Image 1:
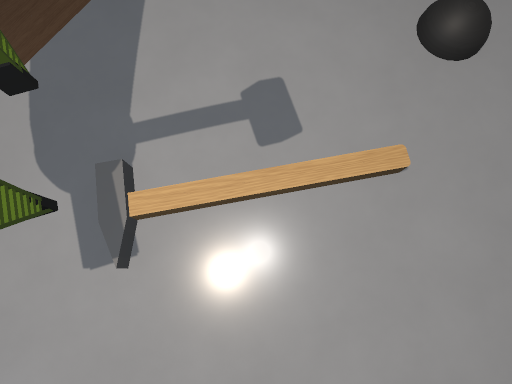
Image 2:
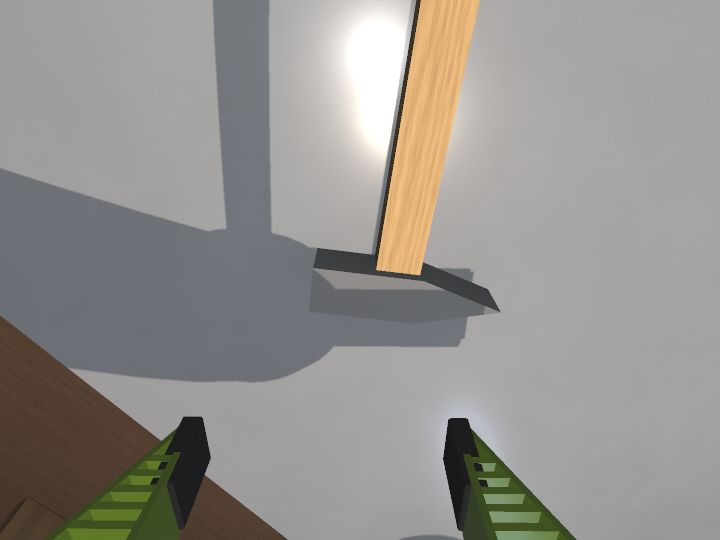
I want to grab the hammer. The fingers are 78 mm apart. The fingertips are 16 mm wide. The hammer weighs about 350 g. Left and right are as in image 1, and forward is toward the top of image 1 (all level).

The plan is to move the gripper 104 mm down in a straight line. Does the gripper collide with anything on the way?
Yes
